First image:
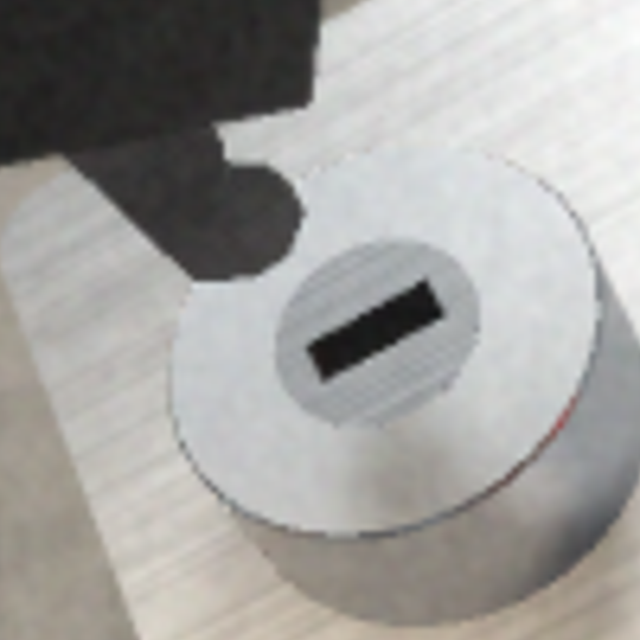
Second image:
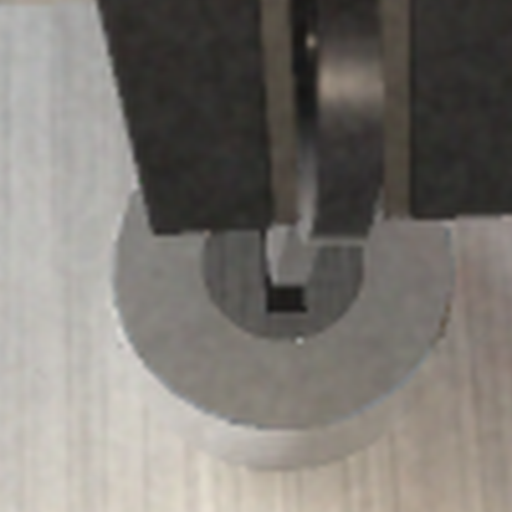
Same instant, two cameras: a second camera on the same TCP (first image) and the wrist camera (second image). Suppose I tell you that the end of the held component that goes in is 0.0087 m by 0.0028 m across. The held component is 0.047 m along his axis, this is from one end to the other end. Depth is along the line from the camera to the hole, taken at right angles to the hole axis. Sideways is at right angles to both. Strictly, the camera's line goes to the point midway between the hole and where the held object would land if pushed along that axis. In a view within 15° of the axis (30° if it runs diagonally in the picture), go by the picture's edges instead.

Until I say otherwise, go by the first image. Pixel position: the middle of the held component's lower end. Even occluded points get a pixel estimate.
[264, 251]

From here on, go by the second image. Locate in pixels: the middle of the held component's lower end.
[283, 244]

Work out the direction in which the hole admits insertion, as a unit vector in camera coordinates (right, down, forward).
[-0.06, 0.34, 0.94]

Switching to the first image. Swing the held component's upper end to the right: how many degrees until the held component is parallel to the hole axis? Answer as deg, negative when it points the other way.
+6

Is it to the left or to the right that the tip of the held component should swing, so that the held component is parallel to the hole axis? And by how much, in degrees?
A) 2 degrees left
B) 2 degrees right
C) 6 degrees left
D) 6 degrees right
C

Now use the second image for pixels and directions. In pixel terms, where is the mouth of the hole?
[283, 263]

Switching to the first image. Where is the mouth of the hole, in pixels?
[375, 331]

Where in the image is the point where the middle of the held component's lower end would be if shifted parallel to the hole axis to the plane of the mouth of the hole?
[331, 349]

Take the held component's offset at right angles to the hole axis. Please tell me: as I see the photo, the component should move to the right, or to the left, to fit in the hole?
To the right

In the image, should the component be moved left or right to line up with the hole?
Right

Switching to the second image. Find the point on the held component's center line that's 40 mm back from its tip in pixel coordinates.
[336, 60]

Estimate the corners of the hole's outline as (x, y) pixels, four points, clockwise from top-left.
[261, 215], [300, 214], [306, 312], [266, 313]

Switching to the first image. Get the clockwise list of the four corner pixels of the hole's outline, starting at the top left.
[304, 345], [426, 278], [447, 316], [323, 384]

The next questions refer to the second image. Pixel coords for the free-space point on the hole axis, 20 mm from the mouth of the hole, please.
[288, 172]

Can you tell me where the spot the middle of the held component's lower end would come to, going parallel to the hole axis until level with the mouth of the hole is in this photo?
[280, 297]

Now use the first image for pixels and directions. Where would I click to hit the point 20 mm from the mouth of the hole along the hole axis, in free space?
[268, 167]

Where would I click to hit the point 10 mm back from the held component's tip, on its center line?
[194, 179]
